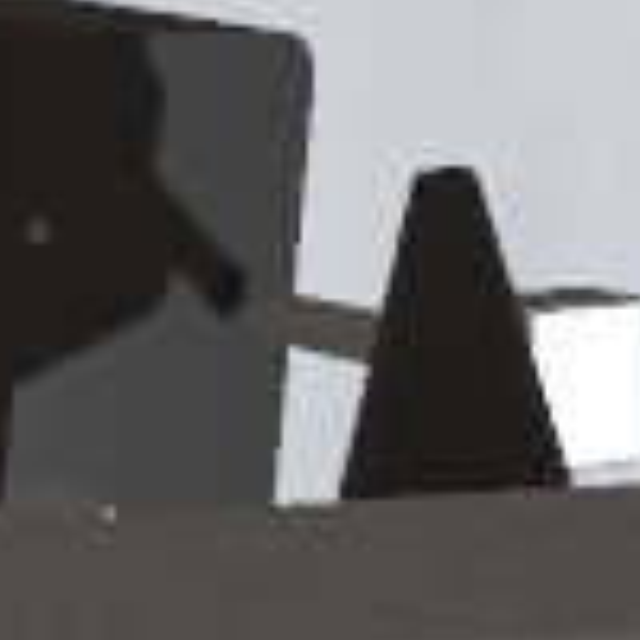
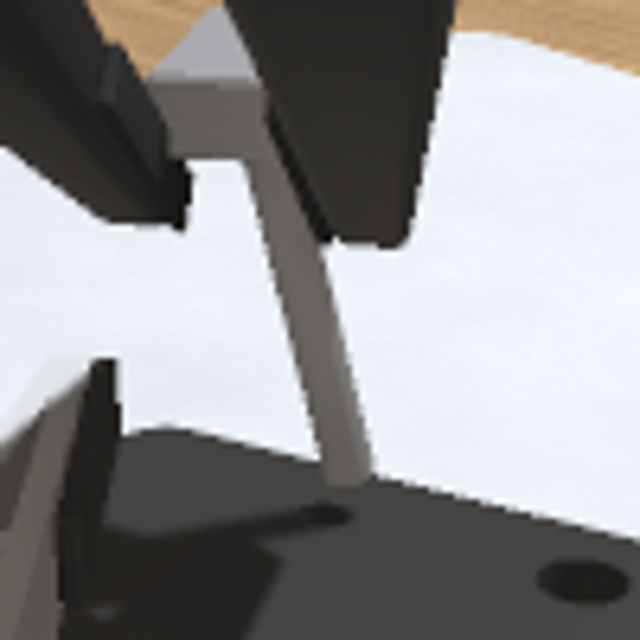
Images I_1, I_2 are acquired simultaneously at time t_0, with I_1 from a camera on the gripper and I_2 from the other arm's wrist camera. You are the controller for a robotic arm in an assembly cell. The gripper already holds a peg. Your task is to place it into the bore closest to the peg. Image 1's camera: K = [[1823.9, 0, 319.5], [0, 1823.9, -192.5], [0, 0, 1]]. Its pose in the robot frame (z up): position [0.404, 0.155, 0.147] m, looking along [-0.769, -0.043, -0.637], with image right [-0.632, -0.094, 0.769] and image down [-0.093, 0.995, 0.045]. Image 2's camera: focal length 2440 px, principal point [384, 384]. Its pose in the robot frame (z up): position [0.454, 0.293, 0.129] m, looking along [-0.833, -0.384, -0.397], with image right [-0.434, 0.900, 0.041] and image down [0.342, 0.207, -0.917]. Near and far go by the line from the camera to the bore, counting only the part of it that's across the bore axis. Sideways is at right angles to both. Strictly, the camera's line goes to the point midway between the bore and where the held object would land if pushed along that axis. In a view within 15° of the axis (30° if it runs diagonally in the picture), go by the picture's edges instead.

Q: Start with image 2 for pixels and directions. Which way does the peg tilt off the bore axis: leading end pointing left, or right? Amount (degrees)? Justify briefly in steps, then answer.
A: Leading end at [349, 471]
30 mm back along its center line: [285, 213]
If it were straight, that would be at [361, 182]
The difference has a component of 74.3 px left
At about 10.8 px/mm, that's 74.3 / 10.8 = 6.9 mm
Its back end leans asin(6.9 / 30) = 13° that way, so its leading end points right
Final answer: 13 deg right
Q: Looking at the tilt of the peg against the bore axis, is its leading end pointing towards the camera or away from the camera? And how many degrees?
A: 11 deg away
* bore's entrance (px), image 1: [228, 288]
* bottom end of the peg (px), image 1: [269, 315]
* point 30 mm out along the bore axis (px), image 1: [464, 356]
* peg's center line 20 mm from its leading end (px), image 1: [387, 341]
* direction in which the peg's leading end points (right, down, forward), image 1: [-0.57, 0.11, 0.81]
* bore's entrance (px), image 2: [323, 515]
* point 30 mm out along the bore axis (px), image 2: [333, 229]
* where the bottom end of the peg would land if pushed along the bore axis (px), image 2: [348, 513]
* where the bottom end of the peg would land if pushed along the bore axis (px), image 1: [236, 305]
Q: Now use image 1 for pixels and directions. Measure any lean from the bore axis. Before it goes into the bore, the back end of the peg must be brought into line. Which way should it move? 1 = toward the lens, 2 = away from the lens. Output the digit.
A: 2
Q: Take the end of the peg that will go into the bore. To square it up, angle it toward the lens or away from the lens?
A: Toward the lens
